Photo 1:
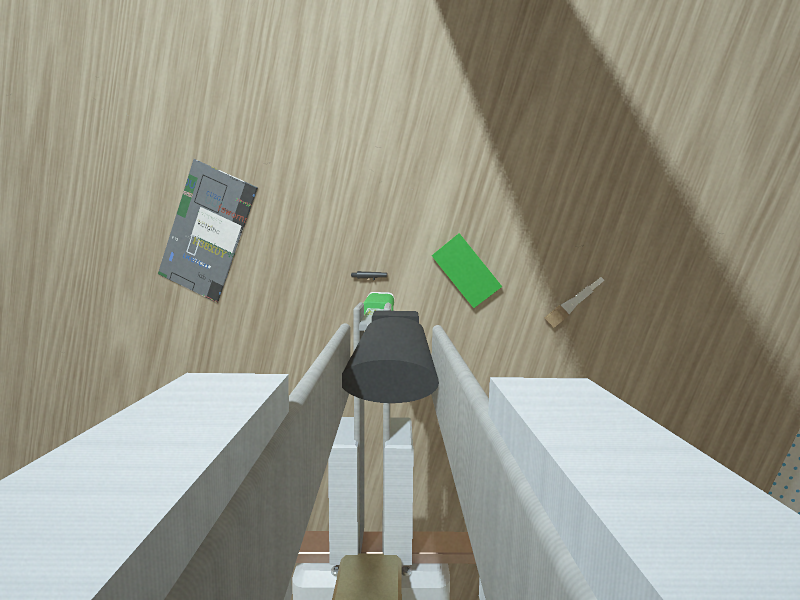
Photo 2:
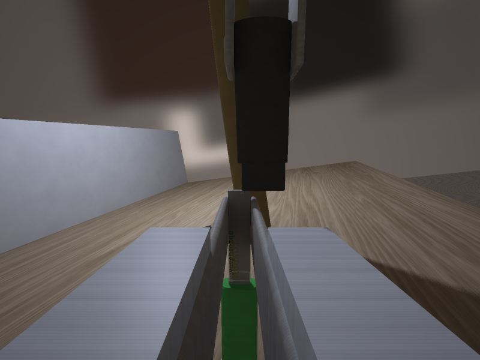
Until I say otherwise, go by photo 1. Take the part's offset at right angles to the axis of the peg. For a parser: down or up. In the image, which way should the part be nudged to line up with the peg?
down
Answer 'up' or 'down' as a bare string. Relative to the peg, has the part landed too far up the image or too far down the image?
up
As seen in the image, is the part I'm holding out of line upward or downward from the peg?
upward
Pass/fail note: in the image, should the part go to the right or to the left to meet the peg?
To the left
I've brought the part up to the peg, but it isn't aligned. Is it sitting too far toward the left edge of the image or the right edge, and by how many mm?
The right edge, 11.0 mm
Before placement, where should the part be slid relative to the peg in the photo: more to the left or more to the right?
It should be slid more to the left.
